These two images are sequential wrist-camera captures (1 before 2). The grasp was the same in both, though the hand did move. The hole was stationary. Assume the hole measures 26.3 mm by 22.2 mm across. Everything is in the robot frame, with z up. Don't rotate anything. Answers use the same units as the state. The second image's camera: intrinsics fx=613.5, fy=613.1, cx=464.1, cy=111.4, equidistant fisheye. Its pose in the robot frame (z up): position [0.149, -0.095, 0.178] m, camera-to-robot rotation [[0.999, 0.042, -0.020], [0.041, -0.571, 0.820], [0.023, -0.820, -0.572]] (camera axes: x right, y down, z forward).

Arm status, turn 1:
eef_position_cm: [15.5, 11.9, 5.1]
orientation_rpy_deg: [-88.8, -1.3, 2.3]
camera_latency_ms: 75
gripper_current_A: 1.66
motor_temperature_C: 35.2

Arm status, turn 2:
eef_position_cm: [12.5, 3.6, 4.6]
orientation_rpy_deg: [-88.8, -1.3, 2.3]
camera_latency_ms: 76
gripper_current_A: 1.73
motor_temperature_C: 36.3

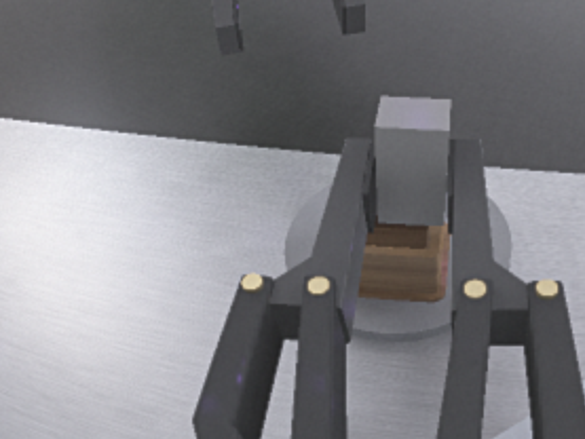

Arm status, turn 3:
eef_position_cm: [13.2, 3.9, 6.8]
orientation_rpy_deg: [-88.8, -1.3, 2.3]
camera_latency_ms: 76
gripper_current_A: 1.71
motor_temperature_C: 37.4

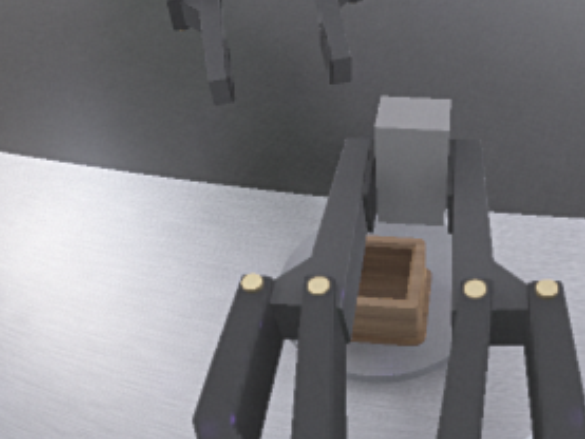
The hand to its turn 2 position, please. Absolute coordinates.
[12.5, 3.6, 4.6]

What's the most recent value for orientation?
[-88.8, -1.3, 2.3]

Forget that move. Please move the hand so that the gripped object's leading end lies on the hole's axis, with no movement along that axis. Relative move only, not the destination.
[-1.5, 0.1, 0.0]

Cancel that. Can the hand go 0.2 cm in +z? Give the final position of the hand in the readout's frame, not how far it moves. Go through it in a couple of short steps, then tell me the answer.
Now at [13.2, 3.9, 6.8]
Move by [0.0, 0.0, 0.2]
x: 13.2 + 0.0 = 13.2
y: 3.9 + 0.0 = 3.9
z: 6.8 + 0.2 = 7.0
=> [13.2, 3.9, 7.0]
